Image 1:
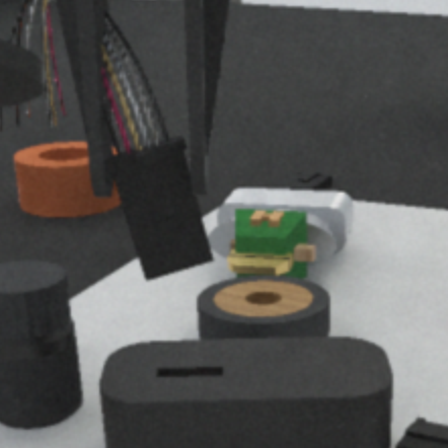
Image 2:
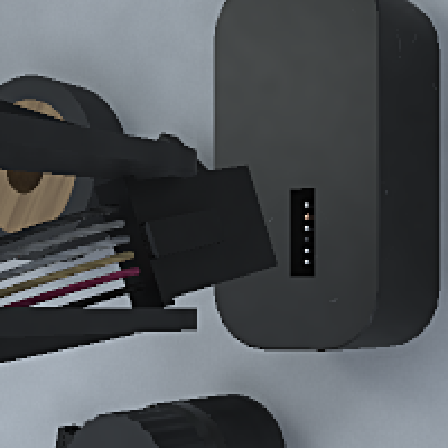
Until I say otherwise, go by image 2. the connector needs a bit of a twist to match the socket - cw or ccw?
cw

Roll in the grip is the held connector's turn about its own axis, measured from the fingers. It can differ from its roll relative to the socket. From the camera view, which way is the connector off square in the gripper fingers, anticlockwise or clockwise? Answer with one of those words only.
anticlockwise

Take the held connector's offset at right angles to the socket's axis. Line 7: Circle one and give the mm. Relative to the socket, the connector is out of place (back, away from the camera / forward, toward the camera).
Forward, toward the camera, 9 mm

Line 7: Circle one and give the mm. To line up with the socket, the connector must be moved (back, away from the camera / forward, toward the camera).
Back, away from the camera, 9 mm

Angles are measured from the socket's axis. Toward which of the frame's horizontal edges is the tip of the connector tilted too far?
Toward the top edge

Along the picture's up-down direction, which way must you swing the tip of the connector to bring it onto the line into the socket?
Downward

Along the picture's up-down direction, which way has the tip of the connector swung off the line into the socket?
Upward
